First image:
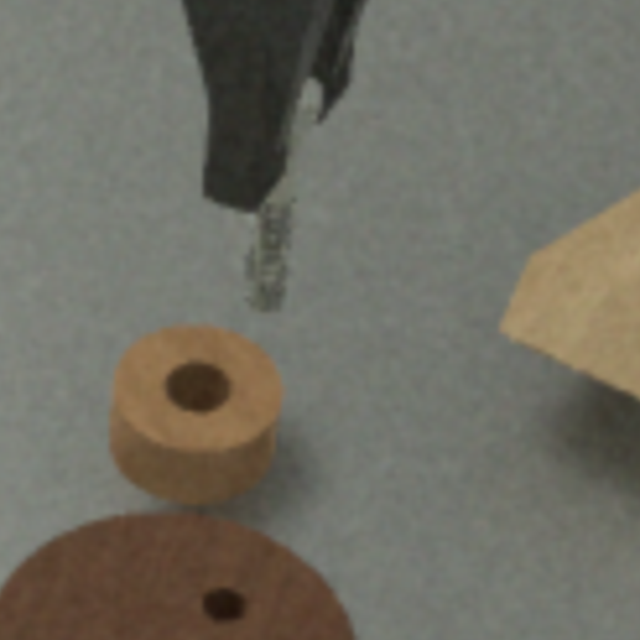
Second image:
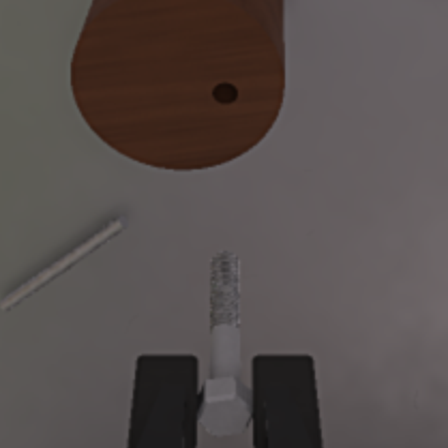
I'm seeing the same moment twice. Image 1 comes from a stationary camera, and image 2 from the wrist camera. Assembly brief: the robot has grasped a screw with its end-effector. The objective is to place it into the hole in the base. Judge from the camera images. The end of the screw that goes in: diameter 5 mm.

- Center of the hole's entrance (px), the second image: (225, 93)
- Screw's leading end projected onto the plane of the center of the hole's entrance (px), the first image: (224, 587)
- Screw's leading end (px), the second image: (225, 261)
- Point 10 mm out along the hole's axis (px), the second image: (222, 119)
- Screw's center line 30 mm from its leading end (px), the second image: (225, 400)
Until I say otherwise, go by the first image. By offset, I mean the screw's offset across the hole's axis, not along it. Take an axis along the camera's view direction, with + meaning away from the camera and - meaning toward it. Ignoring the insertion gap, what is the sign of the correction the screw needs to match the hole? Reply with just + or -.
-
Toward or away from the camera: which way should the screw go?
Toward the camera
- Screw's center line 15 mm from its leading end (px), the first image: (273, 207)
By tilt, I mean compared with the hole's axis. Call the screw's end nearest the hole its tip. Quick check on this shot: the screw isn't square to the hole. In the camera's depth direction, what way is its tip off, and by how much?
Toward the camera, 4°
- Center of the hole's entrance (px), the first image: (224, 605)
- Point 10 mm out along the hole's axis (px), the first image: (231, 556)
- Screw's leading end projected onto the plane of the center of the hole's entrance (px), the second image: (237, 89)
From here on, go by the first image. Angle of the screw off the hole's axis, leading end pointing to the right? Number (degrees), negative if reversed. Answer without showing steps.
1
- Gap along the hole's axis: 54.4 mm
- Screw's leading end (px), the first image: (264, 301)
